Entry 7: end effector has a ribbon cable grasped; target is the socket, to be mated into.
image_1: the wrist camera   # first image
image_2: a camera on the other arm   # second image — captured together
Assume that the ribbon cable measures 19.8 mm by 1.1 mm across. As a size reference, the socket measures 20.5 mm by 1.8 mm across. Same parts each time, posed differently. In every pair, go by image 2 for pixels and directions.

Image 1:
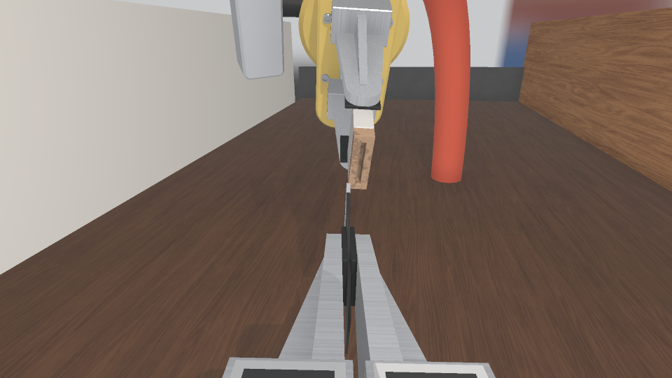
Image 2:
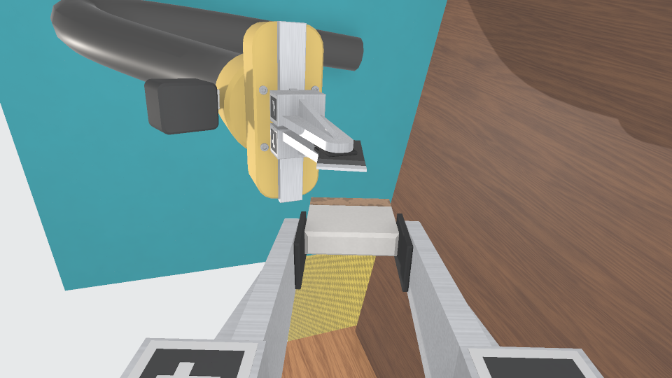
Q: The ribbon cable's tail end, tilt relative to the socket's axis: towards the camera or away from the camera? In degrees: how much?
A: Towards, 0.3°
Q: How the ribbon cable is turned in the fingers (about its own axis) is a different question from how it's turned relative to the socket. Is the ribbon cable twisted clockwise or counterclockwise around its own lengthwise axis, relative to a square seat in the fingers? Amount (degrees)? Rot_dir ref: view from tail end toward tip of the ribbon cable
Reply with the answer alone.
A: 0.0°
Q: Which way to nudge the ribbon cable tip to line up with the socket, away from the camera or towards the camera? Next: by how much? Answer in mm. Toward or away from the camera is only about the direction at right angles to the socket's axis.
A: Away, 5.6 mm
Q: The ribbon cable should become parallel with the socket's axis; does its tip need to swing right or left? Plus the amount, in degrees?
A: Left, 0.7°

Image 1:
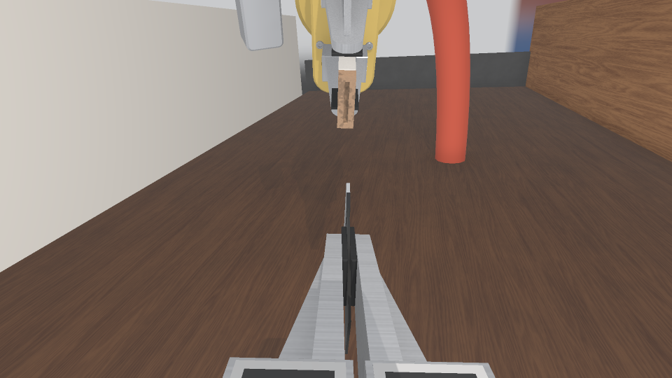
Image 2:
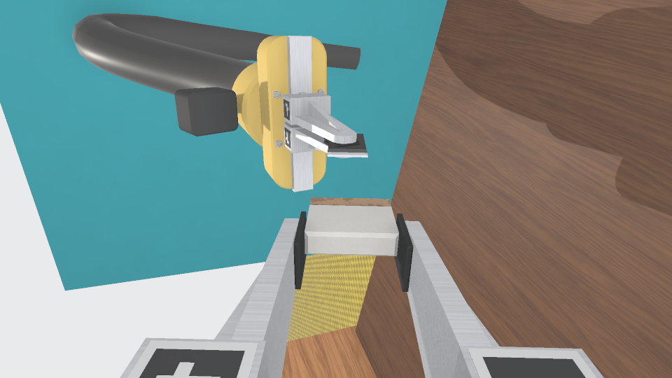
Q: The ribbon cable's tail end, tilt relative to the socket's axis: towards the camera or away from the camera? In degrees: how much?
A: 0.0°
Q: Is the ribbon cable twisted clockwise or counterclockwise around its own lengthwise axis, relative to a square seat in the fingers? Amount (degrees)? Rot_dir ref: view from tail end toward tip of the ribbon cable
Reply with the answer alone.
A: 0.0°
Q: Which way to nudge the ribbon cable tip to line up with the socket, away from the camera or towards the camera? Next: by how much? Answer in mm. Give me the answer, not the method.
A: 0.0 mm
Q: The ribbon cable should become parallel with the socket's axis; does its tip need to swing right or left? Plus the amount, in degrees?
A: 0.0°

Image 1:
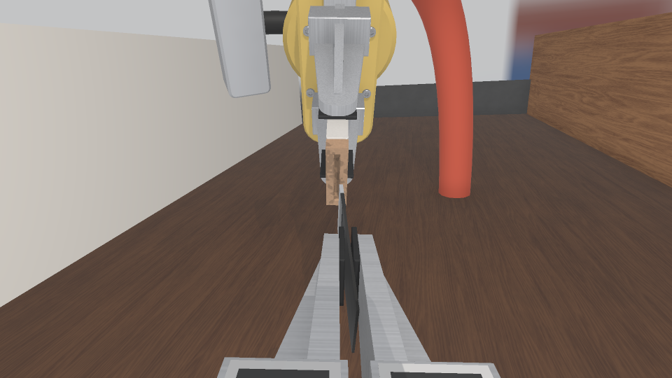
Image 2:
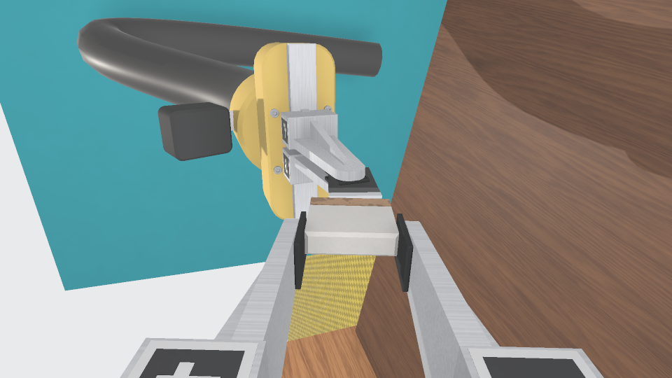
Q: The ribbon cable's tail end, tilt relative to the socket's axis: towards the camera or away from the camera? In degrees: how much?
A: Away, 4.9°
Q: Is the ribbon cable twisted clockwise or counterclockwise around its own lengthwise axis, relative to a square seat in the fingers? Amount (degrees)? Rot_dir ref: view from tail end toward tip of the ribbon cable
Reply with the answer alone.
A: Clockwise, 0.4°
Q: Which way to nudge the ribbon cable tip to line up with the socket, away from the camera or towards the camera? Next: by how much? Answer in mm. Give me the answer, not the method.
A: Towards, 1.5 mm
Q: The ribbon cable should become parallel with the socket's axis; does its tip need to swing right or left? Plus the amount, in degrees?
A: Left, 2.8°

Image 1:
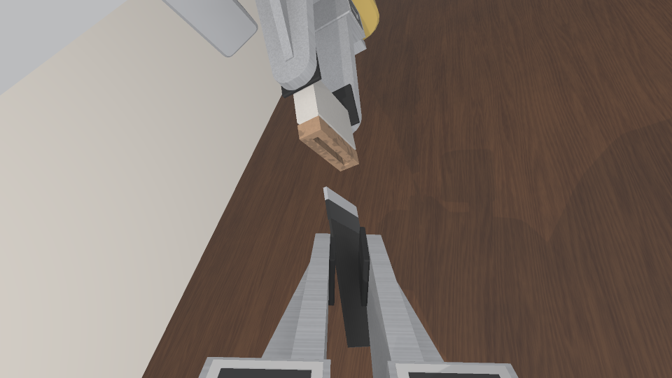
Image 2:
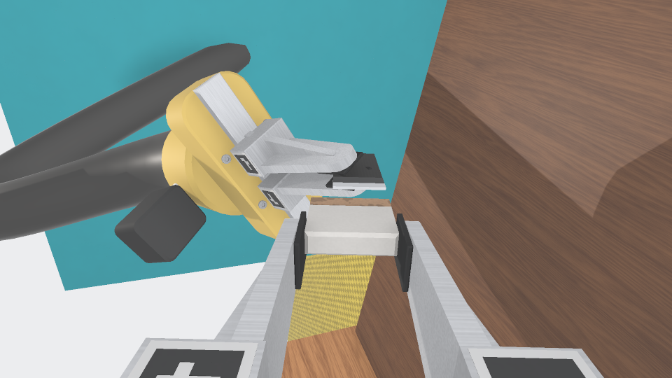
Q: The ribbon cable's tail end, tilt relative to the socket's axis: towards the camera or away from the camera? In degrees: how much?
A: Towards, 0.1°
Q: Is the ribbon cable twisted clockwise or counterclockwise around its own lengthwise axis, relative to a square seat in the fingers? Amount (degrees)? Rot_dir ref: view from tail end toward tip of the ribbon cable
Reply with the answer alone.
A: Counterclockwise, 29.7°
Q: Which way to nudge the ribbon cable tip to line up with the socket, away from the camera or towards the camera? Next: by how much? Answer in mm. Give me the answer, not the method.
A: Away, 0.9 mm
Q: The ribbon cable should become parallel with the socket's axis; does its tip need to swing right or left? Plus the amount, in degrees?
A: Left, 1.2°

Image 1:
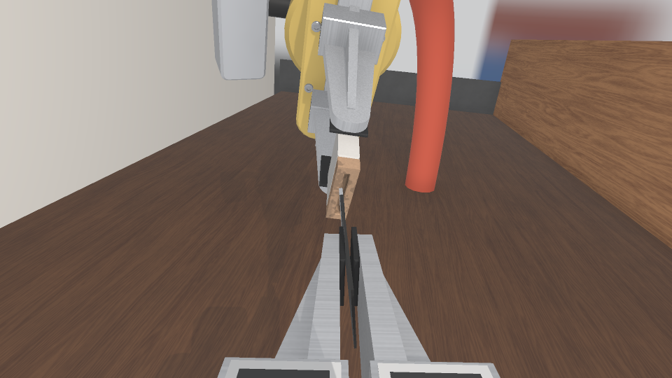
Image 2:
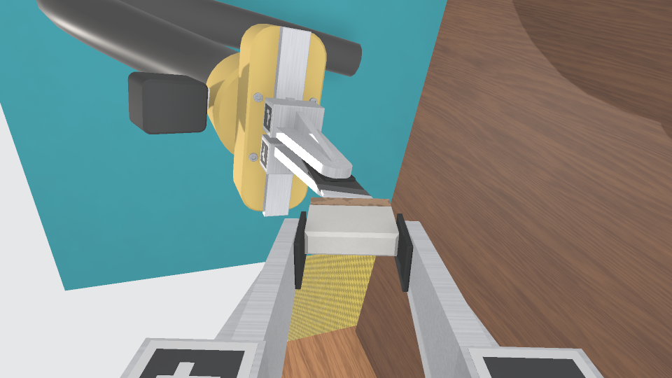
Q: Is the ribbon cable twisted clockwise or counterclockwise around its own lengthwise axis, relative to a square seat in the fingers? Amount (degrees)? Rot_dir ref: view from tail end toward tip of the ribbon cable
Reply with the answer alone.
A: Counterclockwise, 4.7°
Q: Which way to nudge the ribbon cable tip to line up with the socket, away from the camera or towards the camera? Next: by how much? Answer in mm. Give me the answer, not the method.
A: Towards, 0.2 mm
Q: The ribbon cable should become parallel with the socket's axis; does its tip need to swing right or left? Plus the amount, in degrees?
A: Left, 16.2°
